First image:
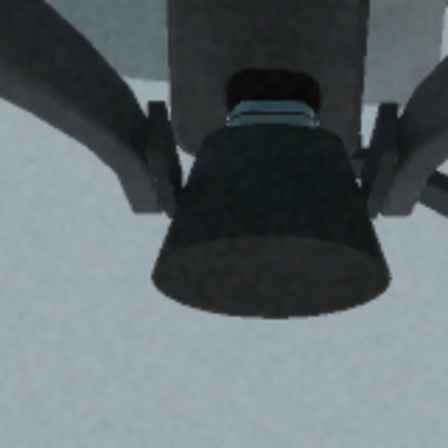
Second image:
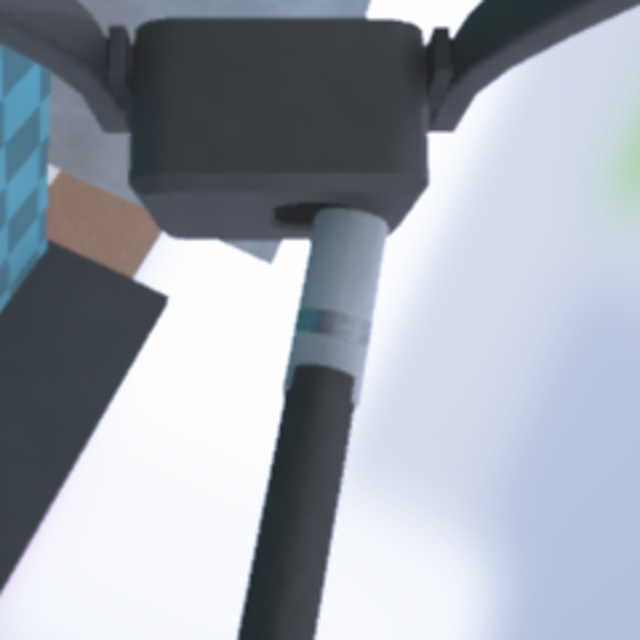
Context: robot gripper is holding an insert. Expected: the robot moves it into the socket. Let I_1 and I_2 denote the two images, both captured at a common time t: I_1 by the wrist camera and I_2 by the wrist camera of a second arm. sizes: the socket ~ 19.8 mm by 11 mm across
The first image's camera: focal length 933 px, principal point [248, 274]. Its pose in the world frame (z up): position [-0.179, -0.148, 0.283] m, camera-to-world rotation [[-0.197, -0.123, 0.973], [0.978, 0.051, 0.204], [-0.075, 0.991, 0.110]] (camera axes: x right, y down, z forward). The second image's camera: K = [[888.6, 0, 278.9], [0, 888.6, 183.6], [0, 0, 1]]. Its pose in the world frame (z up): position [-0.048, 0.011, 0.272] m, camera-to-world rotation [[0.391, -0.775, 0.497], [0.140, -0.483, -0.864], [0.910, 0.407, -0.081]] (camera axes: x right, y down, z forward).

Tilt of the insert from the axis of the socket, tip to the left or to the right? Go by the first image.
left

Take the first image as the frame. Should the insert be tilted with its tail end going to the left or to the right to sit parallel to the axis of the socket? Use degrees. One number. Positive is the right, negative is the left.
-2

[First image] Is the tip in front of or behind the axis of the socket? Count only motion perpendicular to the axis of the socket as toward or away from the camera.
behind

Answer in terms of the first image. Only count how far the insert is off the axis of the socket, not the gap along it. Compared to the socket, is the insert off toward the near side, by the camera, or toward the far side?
Toward the far side, 5.6 mm.

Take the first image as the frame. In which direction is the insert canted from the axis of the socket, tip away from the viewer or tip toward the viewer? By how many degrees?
away, 12°

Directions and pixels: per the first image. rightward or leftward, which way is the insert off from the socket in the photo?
rightward

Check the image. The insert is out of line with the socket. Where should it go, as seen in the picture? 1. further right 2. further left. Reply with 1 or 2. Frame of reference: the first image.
2

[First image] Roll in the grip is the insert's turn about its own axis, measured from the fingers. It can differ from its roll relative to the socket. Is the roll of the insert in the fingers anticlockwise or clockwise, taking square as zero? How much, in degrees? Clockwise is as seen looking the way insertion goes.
0°

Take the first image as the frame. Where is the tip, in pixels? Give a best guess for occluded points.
[272, 125]

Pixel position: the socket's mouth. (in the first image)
[272, 96]

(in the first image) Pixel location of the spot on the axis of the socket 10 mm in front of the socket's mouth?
[267, 113]

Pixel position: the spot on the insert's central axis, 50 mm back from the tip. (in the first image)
[271, 180]

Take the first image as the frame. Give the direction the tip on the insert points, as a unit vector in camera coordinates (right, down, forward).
[0.03, -0.33, 0.94]

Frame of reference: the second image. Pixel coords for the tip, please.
[350, 228]

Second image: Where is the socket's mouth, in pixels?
[310, 217]

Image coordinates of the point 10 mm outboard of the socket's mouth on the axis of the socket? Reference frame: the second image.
[311, 284]

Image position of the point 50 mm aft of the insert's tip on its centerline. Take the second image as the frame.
[284, 590]

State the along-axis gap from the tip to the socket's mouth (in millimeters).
1.7 mm

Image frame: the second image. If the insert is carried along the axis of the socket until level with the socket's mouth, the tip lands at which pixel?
[350, 217]

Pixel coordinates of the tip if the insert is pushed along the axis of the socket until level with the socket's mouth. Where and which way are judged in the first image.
[273, 122]

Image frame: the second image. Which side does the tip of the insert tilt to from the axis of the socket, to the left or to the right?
right
